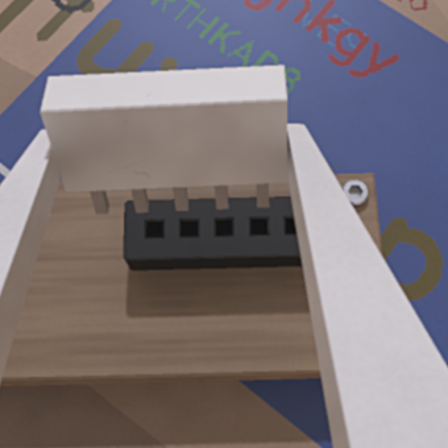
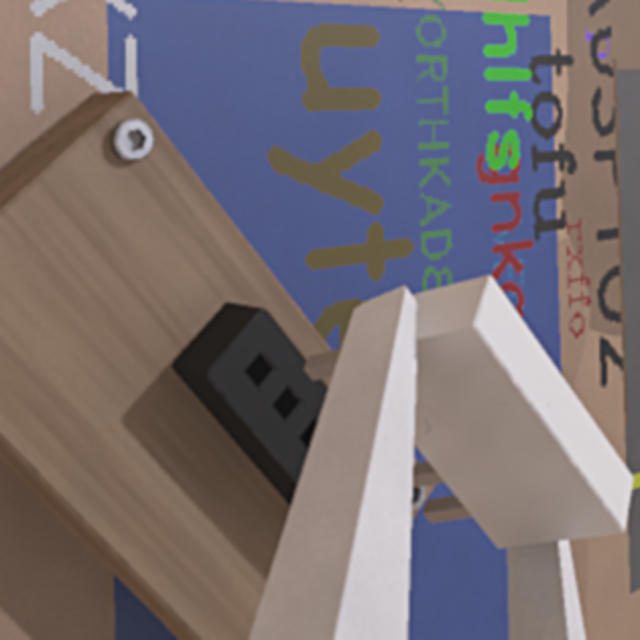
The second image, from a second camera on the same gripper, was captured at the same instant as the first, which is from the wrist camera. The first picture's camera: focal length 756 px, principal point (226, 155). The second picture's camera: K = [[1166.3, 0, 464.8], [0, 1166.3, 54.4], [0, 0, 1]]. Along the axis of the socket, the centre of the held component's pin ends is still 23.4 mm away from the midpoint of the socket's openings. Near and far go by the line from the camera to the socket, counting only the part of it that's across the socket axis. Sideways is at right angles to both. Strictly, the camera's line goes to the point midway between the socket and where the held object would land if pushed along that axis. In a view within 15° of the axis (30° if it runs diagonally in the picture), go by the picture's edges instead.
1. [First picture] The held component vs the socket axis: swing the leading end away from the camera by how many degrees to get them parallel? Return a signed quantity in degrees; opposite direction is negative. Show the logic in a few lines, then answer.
Leading end at (182, 206)
30 mm back along its center line: (165, 94)
If it were straight, that would be at (169, 150)
The difference has a component of 61.1 px further from the camera
At about 5.48 px/mm, that's 61.1 / 5.48 = 11.1 mm
Its back end leans asin(11.1 / 30) = 22° that way, so its leading end points nearer to the camera
Final answer: 22
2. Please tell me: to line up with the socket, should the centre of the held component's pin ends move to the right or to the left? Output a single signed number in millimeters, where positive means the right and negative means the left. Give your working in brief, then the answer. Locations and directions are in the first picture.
Leading end at (182, 206), socket at (224, 227)
Gap along the axis ≈ 23.4 mm
Pushed straight in, it lands at (189, 237)
Its miss has a component of 35.9 px to the left
Scale that way ≈ 4.38 px/mm
Offset = 35.9 / 4.38 = 8.2 mm
Final answer: 8.2
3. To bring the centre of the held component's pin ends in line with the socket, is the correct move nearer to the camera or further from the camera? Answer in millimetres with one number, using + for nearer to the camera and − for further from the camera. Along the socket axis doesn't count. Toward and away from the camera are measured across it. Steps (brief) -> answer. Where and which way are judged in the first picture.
The first picture: leading end at (182, 206), socket at (224, 227)
The second picture: leading end at (372, 442), socket at (314, 436)
Let g be the gap along the axis, d the offset away from the first picture's camera, and s the offset to the right in the first picture
s ≈ -8.2 mm
In the first picture it looks 4.6 mm out along the axis: 0.28 g + 0.96 d + 0.08 s = 4.6
In the second picture it looks 8.3 mm out along the axis: 0.63 g + 0.26 d + 0.74 s = 8.3
Solving: g = 23.4 mm, d = -1.3 mm
Final answer: -1.3
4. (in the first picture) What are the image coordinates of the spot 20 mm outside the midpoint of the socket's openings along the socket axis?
(222, 199)
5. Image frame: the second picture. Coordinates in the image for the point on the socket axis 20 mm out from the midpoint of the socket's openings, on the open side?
(393, 460)
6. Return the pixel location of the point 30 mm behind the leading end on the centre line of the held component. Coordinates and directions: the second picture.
(549, 409)
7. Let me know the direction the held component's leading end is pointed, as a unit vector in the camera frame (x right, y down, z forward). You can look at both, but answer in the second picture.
[-0.83, 0.31, 0.47]
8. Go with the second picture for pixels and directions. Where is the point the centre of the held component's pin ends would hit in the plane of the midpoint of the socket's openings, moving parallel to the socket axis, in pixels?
(279, 415)
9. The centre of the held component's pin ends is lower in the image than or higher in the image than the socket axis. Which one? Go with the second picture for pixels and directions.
higher
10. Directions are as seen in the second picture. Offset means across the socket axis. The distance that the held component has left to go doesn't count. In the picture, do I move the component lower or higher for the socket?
Move it lower in the picture.
